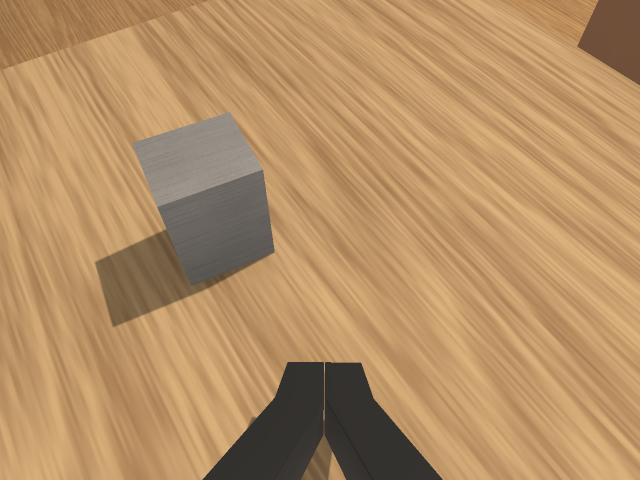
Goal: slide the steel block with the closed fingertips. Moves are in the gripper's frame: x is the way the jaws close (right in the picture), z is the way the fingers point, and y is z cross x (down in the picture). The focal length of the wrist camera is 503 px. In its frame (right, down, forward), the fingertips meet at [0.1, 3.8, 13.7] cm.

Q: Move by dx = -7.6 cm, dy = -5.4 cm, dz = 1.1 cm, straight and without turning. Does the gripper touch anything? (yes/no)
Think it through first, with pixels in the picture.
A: Path of the gripper's tip: [324, 379] to [33, 175]
Height above the table: 1.8 cm to 5.5 cm
Nothing is in the way.
Answer: no
